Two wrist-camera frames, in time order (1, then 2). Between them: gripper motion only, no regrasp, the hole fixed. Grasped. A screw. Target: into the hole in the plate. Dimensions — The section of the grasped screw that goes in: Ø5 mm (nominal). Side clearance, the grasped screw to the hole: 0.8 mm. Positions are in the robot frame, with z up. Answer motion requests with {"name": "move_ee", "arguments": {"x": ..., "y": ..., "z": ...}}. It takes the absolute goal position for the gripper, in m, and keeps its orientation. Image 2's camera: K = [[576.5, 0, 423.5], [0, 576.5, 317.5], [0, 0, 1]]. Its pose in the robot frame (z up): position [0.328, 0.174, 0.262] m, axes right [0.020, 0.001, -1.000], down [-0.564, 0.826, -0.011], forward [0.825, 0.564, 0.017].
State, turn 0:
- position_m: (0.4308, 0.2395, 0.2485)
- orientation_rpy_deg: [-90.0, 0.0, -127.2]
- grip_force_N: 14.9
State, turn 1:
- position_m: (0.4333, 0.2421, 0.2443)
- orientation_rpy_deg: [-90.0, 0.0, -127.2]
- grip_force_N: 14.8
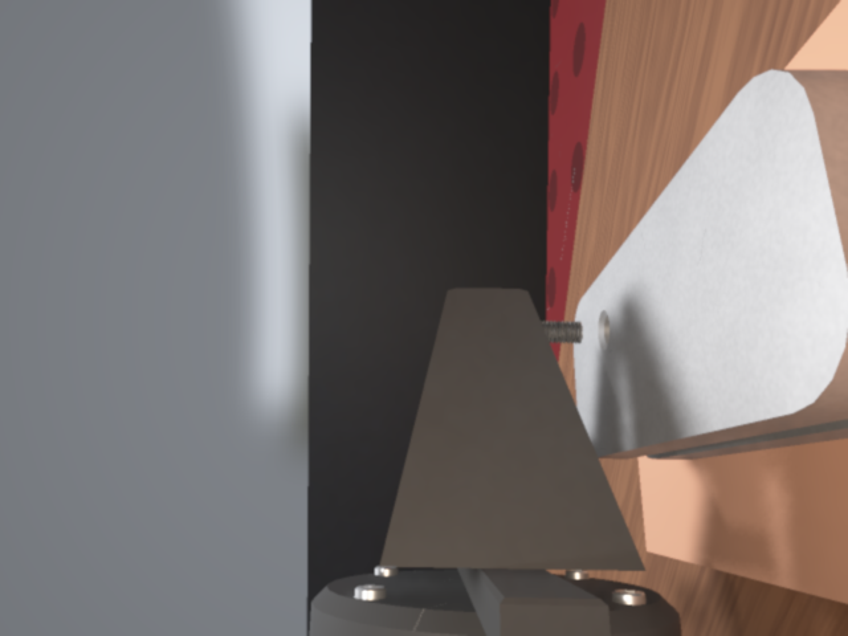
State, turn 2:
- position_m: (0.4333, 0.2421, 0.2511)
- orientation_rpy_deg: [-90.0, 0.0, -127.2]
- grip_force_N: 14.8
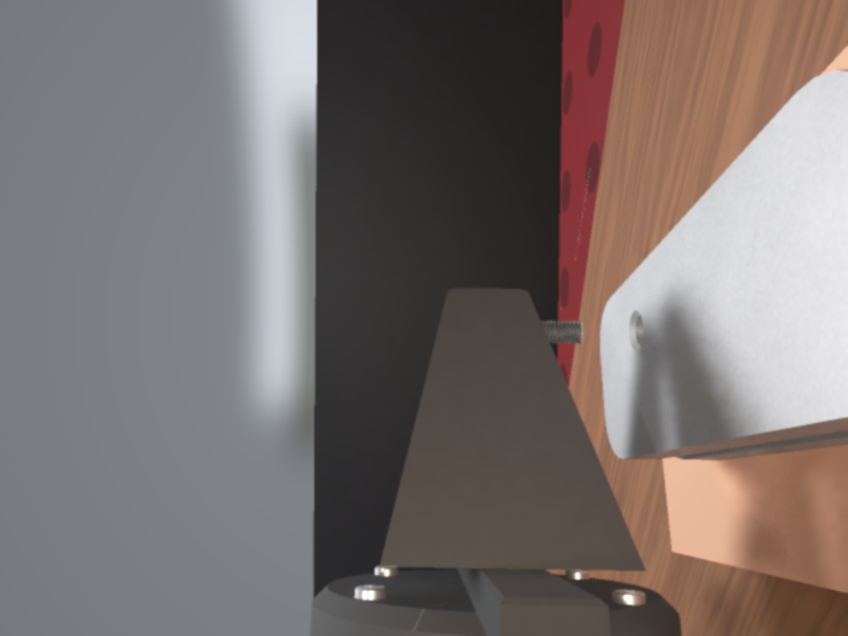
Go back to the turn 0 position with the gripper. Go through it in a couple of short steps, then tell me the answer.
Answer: Now at (0.4333, 0.2421, 0.2511)
Move by (-0.0025, -0.0026, -0.0026)
x: 0.4333 - 0.0025 = 0.4308
y: 0.2421 - 0.0026 = 0.2395
z: 0.2511 - 0.0026 = 0.2485
So: {"name": "move_ee", "arguments": {"x": 0.4308, "y": 0.2395, "z": 0.2485}}
